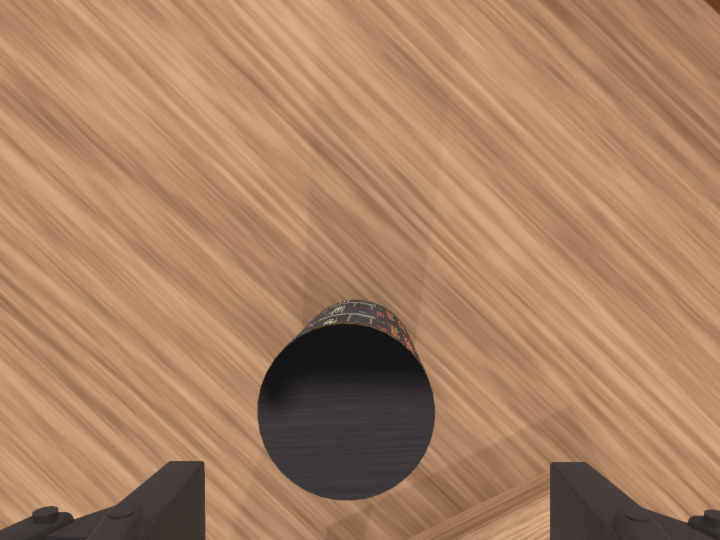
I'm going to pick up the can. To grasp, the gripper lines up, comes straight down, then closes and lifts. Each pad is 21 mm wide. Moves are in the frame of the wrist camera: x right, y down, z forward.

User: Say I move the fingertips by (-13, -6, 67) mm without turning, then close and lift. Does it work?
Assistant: Yes

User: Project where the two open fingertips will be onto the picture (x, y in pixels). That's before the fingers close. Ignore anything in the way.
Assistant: (217, 412) and (454, 412)

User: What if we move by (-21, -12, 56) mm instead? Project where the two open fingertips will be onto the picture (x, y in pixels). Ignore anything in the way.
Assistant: (189, 404) and (438, 404)

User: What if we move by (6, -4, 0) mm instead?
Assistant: (228, 484) and (573, 485)

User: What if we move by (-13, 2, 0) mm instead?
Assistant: (154, 510) and (498, 512)

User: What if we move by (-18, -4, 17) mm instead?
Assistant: (160, 463) and (468, 464)

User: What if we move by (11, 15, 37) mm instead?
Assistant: (268, 500) and (544, 502)
